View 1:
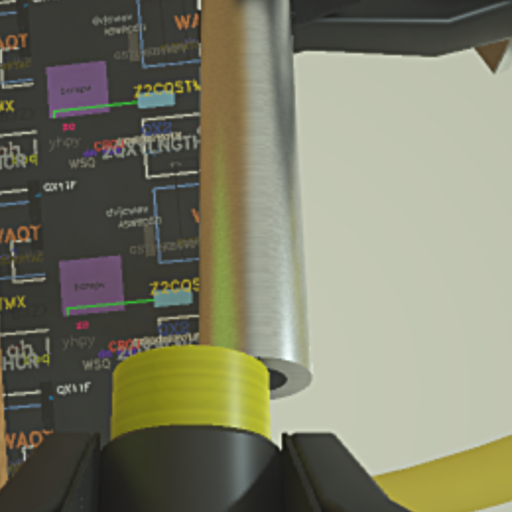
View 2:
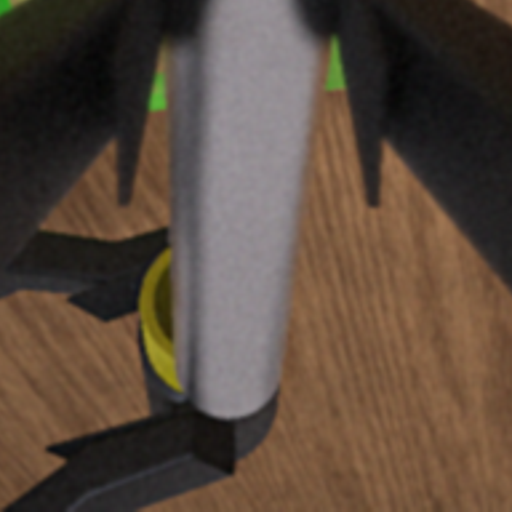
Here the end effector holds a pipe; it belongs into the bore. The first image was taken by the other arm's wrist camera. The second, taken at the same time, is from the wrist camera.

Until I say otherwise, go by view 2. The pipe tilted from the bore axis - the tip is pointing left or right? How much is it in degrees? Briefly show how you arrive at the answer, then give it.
Tip at (229, 357)
50 mm back along its center line: (237, 210)
If it were straight, that would be at (225, 206)
The difference has a component of 12.3 px right
At about 7.15 px/mm, that's 12.3 / 7.15 = 1.7 mm
Its tail end leans asin(1.7 / 50) = 2° that way, so its tip points left
So: Left, 2°
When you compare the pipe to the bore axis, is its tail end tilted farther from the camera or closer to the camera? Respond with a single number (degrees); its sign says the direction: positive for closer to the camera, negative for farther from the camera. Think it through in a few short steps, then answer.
If it were straight, the pipe would be seen about 22° from end-on
It's seen about 21° from end-on
Its tail end leans 22 - 21 = 1° closer to the camera, so its tip points farther from the camera
So: 1
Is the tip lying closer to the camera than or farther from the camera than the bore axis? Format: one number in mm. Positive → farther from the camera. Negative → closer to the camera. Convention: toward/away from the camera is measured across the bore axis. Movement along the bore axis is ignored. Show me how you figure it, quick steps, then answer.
View 2: tip at (229, 357), bore at (208, 297)
View 1: tip at (254, 380), bore at (191, 375)
Let g be the gap along the axis, d the offset away from view 2's camera, and s the offset to the right in view 2
s ≈ 3.2 mm
In view 2 it looks -9.8 mm out along the axis: 0.42 g + 0.91 d - 0.02 s = -9.8
In view 1 it looks -0.9 mm out along the axis: 0.93 g + 0.02 d - 0.36 s = -0.9
Solving: g = 0.5 mm, d = -10.9 mm
So: -10.9
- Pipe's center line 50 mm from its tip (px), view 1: (248, 145)
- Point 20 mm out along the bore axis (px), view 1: (191, 267)
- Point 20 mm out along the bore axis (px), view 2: (205, 243)
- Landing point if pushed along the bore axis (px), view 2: (229, 359)
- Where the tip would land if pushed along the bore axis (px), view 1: (254, 383)
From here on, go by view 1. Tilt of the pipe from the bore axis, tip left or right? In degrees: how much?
0°
